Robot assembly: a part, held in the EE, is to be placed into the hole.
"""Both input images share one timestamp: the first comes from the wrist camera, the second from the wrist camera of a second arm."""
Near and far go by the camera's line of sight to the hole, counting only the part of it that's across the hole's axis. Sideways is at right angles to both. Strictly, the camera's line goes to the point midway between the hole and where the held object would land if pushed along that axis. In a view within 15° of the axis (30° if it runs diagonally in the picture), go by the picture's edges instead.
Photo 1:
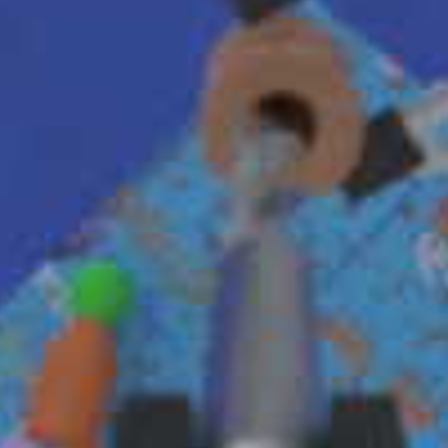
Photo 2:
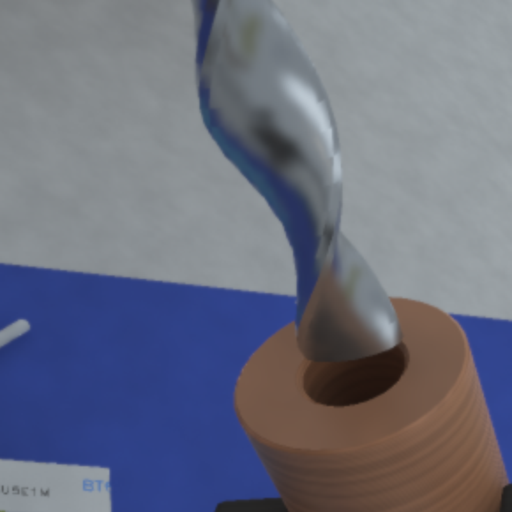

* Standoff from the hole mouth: 0.12 cm
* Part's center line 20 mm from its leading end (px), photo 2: (296, 187)
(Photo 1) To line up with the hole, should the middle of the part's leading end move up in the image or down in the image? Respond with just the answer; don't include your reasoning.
Up
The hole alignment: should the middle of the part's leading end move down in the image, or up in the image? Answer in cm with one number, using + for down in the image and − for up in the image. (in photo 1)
-0.12
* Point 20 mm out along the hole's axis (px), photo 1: (283, 165)
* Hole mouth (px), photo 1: (281, 128)
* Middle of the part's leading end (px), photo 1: (268, 137)
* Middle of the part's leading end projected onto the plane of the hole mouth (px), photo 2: (356, 353)
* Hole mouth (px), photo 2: (352, 367)
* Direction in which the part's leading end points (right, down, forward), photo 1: [0.01, -0.12, 0.99]
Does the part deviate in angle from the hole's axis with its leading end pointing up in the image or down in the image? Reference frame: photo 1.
Down
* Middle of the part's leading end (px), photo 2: (353, 345)
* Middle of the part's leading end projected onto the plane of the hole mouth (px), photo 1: (268, 135)
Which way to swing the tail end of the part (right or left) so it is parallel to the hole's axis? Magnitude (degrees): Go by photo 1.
1 degree right
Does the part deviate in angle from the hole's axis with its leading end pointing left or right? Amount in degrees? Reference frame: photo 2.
1 degree left
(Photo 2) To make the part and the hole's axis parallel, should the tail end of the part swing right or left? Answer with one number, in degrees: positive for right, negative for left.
-1
